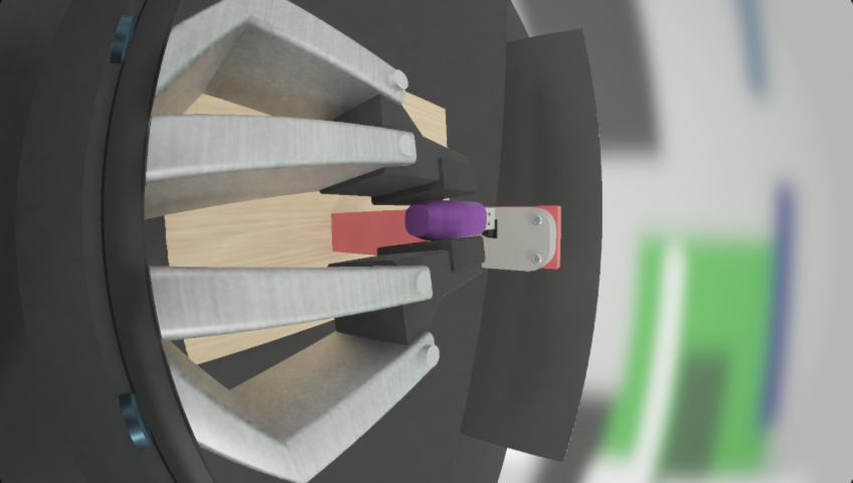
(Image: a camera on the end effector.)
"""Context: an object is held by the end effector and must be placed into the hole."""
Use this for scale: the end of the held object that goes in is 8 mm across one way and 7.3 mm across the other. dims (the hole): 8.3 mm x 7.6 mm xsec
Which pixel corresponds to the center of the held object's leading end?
(486, 218)
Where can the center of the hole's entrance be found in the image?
(489, 228)
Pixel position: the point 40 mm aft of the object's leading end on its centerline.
(429, 220)
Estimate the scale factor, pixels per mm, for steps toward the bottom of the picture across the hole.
2.3
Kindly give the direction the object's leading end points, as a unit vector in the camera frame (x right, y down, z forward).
[0.58, -0.08, 0.81]
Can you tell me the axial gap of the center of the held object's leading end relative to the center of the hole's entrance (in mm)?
11.9 mm
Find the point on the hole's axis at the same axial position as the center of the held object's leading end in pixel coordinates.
(478, 229)
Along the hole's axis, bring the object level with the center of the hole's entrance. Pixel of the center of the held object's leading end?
(497, 217)
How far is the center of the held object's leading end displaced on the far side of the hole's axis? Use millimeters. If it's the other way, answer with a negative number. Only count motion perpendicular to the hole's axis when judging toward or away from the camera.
-4.1
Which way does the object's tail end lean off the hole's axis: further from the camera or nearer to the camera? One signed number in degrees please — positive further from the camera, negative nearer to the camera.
0.0
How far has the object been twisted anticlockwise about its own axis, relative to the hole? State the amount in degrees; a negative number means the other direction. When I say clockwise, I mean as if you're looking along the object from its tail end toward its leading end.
-2.5
